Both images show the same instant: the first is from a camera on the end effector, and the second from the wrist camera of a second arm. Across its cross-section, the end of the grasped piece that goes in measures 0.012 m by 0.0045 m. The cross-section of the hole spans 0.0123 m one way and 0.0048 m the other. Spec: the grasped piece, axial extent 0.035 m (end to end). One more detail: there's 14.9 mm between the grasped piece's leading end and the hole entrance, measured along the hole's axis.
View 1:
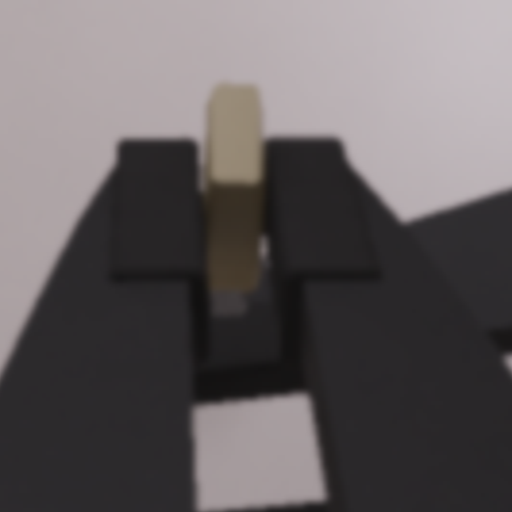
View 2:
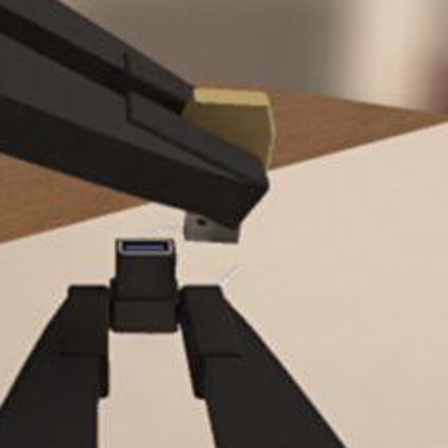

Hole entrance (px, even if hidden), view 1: (109, 418)
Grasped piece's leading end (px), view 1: (227, 275)
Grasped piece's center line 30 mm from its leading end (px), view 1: (234, 153)
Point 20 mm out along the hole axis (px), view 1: (89, 359)
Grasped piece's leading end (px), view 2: (210, 237)
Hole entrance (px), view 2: (145, 246)
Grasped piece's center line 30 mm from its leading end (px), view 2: (227, 118)
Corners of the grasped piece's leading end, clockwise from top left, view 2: (182, 228), (236, 232), (238, 245), (183, 241)
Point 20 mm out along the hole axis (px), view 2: (147, 177)
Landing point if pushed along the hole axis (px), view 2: (206, 291)
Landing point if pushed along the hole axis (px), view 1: (234, 322)

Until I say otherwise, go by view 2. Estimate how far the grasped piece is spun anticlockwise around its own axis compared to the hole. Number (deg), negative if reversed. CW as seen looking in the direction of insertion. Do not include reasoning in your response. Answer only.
-3

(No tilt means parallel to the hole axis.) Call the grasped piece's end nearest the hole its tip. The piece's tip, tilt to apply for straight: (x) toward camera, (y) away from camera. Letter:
x

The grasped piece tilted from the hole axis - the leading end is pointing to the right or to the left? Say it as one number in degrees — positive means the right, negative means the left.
-3

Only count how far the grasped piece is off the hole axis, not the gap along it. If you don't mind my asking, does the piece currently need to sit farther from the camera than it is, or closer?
farther

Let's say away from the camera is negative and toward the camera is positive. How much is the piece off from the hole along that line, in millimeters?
+16.7 mm

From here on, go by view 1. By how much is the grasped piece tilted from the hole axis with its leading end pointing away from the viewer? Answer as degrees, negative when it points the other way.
-1

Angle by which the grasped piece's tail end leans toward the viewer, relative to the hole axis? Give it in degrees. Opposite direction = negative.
-1
